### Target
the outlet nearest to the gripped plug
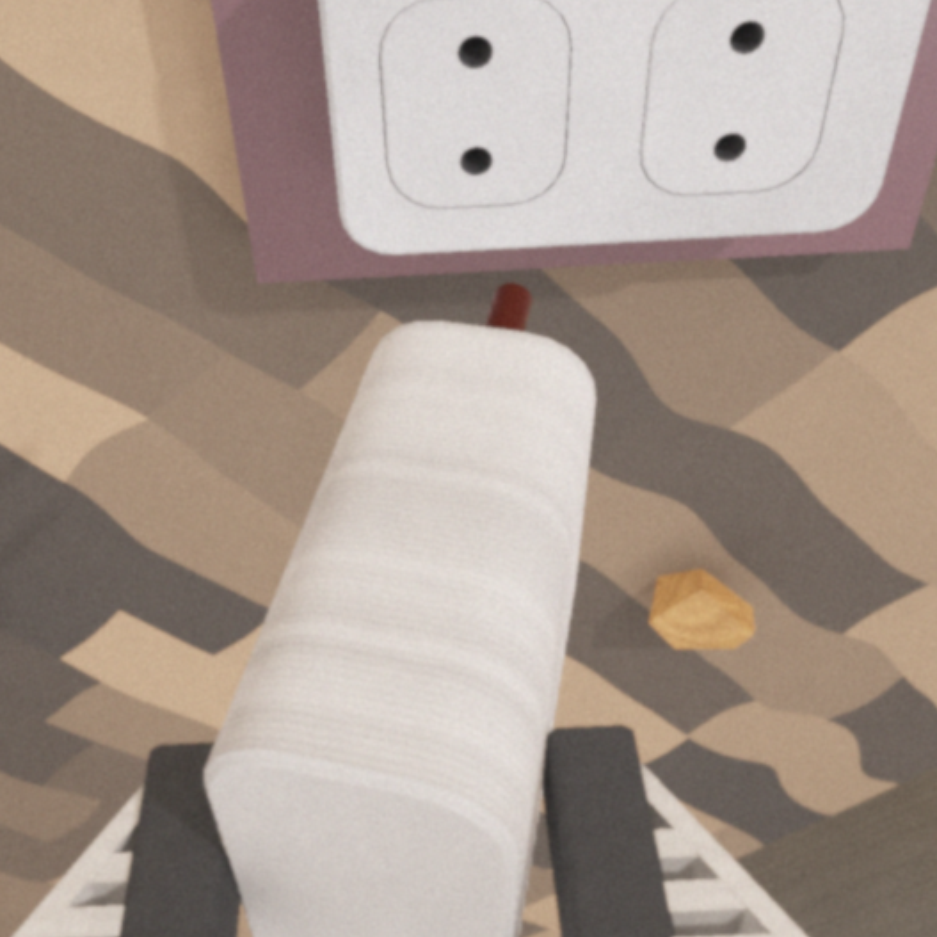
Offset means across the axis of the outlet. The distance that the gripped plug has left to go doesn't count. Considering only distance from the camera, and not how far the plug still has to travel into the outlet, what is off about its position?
It is too far from the camera
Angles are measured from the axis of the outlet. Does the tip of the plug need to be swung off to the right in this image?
No.
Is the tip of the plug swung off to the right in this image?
Yes.
